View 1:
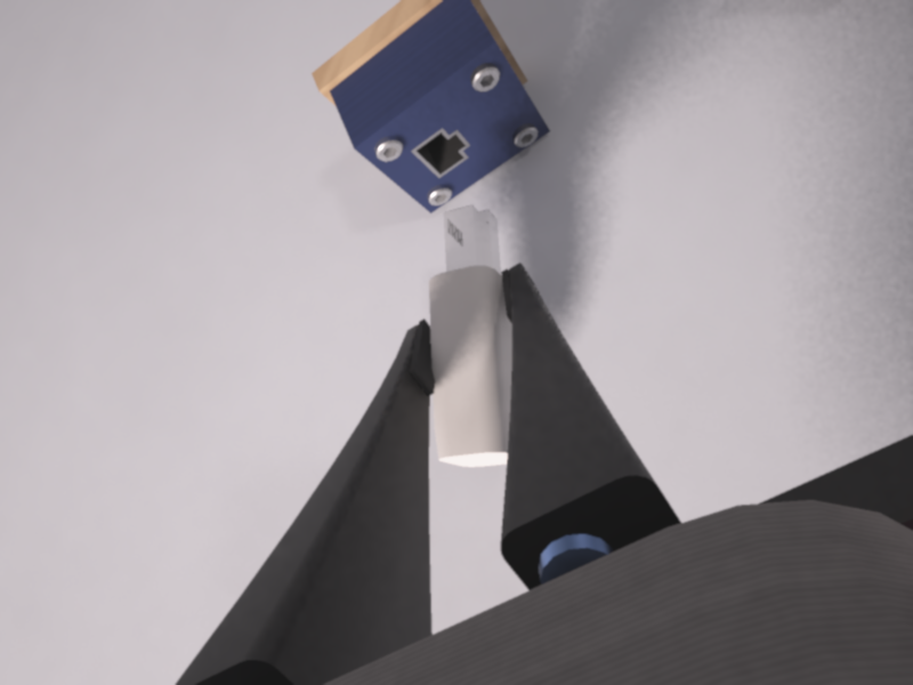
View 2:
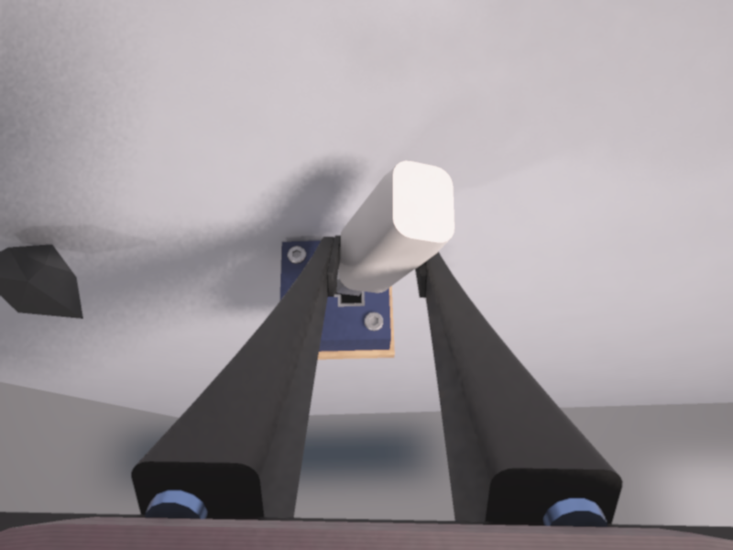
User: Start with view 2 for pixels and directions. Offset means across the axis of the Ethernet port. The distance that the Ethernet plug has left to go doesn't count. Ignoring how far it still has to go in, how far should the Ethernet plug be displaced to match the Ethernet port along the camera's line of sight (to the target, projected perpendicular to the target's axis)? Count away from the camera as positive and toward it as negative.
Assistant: +4 mm
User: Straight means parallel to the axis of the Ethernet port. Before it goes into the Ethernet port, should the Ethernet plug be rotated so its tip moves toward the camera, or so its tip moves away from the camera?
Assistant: It should be rotated so its tip moves toward the camera.
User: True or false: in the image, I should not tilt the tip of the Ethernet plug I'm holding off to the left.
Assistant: True
